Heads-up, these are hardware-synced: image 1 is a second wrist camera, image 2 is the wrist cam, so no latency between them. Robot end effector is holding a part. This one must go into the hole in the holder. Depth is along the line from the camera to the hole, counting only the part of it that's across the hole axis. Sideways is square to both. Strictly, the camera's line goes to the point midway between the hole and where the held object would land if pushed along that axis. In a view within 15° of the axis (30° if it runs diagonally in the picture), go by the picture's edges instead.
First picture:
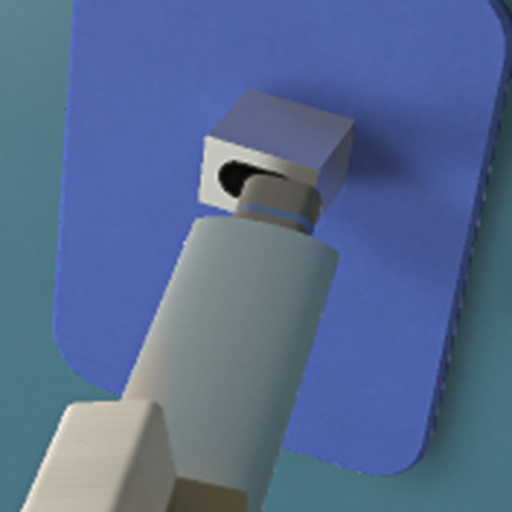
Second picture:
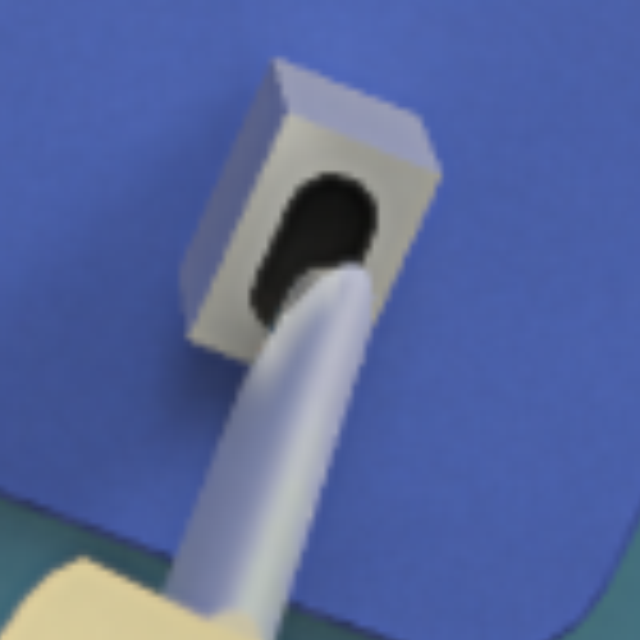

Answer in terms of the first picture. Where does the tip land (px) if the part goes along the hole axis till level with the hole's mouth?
(290, 185)

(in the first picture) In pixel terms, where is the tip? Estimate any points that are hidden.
(284, 193)

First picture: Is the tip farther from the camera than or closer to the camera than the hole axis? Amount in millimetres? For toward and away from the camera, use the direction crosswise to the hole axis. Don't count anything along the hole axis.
2.8 mm closer

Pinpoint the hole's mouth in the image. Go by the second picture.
(314, 257)

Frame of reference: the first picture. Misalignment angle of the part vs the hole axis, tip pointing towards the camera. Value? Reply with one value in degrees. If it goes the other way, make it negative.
4

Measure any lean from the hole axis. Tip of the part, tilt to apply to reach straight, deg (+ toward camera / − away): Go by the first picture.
-4°

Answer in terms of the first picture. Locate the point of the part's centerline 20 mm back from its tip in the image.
(240, 316)

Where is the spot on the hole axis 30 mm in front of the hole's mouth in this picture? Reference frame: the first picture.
(143, 328)

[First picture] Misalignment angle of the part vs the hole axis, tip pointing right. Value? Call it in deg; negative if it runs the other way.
-12

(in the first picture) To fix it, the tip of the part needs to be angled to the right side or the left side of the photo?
It needs to be angled to the right side.

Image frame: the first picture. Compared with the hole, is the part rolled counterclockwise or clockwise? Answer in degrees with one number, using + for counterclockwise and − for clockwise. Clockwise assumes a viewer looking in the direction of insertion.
-2

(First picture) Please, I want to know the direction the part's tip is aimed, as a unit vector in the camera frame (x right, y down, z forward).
[0.10, -0.65, 0.76]

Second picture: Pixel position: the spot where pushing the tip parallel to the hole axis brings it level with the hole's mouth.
(309, 328)

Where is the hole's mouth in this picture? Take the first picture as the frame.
(257, 186)

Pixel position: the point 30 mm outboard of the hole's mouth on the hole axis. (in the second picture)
(363, 442)

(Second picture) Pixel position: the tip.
(312, 338)

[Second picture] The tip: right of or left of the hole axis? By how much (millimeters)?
1.2 mm left

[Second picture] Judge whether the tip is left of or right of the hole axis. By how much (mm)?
1.2 mm left
